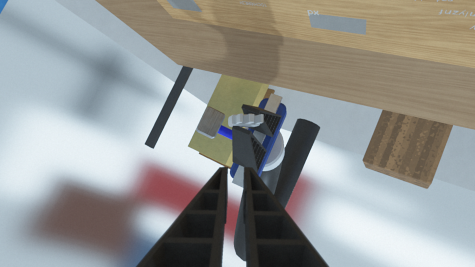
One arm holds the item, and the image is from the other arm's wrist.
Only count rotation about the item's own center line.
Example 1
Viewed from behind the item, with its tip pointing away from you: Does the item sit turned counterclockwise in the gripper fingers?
no
